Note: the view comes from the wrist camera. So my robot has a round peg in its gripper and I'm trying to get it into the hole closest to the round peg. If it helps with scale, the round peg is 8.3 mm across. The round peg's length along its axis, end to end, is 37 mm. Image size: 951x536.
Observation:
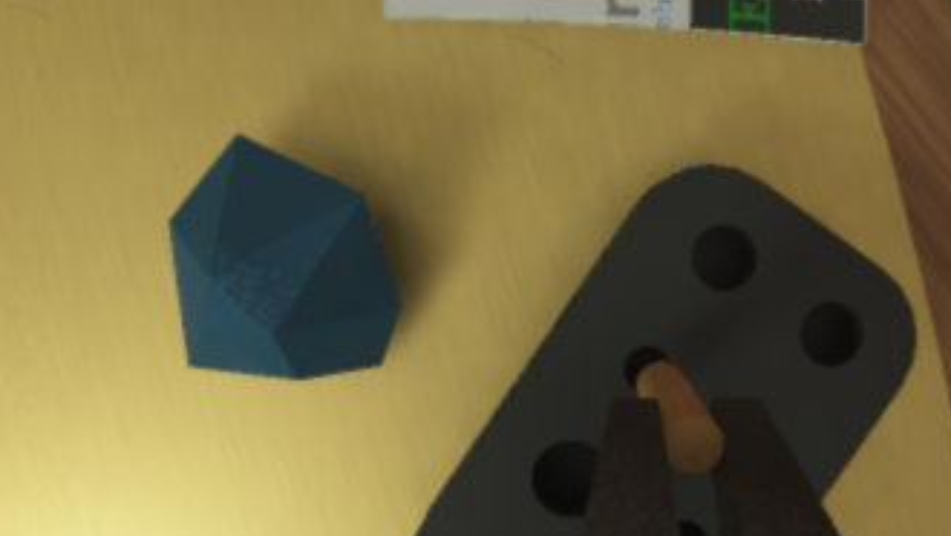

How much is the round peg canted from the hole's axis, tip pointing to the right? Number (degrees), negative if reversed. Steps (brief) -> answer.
Tip at (660, 385)
30 mm back along its center line: (686, 430)
If it were straight, that would be at (678, 414)
The difference has a component of 8.9 px to the right
At about 6.75 px/mm, that's 8.9 / 6.75 = 1.3 mm
Its rear end leans asin(1.3 / 30) = 2° that way, so its tip points to the left
So: -2

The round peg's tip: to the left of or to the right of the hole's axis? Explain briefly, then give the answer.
Tip at (660, 385), hole at (647, 369)
Gap along the axis ≈ 9.9 mm
Pushed straight in, it lands at (656, 377)
Its miss has a component of 8.7 px to the right
Scale that way ≈ 5.42 px/mm
Offset = 8.7 / 5.42 = 1.6 mm
So: right

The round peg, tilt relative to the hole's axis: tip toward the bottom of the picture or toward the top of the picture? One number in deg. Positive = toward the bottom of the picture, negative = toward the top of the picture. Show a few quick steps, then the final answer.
Tip at (660, 385)
30 mm back along its center line: (686, 430)
If it were straight, that would be at (678, 414)
The difference has a component of 17.0 px toward the bottom of the picture
At about 6.71 px/mm, that's 17.0 / 6.71 = 2.5 mm
Its rear end leans asin(2.5 / 30) = 5° that way, so its tip points toward the top of the picture
So: -5
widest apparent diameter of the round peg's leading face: 47 px
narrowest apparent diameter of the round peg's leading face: 46 px
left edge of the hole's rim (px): (623, 369)
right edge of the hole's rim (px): (671, 369)
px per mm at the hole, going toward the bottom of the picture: 5.4
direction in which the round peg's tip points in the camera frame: [0.00, -0.21, 0.98]
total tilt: 5°
